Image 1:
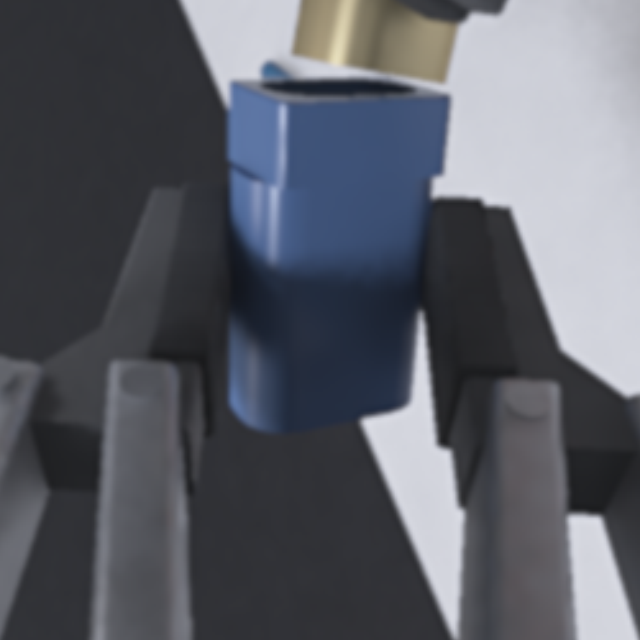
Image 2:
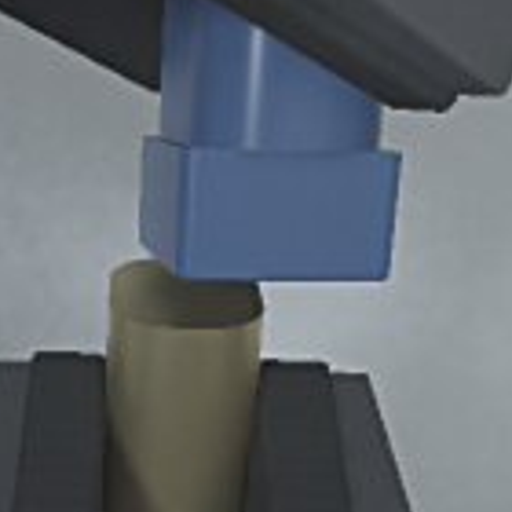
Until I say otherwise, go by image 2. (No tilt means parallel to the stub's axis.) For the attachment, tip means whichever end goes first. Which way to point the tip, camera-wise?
Away from the camera.
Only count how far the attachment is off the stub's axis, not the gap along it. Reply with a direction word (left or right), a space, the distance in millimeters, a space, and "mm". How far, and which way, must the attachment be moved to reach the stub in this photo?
left 5.8 mm
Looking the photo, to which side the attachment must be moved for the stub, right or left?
Left
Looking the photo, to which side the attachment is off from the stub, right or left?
Right
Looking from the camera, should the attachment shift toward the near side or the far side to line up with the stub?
Near side
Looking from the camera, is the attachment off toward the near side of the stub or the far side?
Far side
